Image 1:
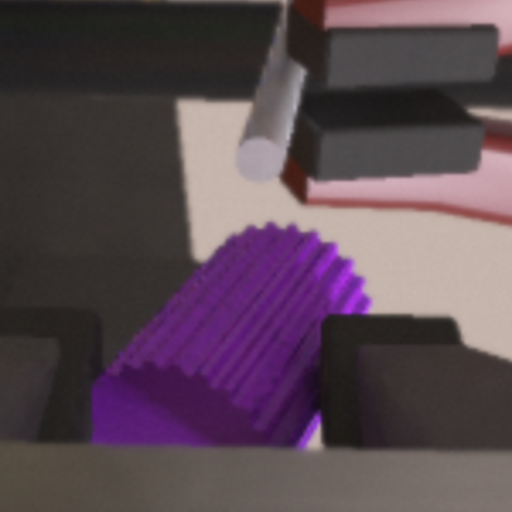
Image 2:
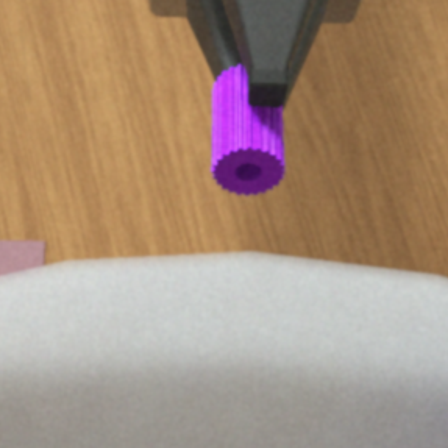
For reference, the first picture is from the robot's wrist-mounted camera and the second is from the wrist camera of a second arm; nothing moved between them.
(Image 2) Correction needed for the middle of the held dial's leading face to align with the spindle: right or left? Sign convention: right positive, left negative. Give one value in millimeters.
0
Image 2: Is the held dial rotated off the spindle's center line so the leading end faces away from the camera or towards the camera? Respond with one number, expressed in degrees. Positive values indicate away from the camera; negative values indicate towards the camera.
-15
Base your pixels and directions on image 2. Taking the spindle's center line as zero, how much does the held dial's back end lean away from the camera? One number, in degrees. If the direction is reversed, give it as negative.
15
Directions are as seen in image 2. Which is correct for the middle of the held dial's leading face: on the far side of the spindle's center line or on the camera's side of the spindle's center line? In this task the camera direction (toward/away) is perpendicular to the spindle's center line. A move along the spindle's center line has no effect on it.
camera's side
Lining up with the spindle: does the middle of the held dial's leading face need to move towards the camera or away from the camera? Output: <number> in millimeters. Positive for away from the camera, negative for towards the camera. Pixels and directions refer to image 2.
6
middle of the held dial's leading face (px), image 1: [288, 302]
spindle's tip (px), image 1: [259, 160]
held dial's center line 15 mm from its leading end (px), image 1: [218, 395]
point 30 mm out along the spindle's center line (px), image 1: [220, 298]
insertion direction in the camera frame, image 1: [0.11, -0.42, 0.90]
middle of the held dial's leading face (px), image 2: [248, 172]
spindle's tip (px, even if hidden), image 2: [244, 321]
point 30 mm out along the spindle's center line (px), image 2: [247, 182]
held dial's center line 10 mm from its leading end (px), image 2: [247, 135]
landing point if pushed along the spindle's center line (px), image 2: [245, 313]
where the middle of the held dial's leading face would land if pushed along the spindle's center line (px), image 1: [312, 165]
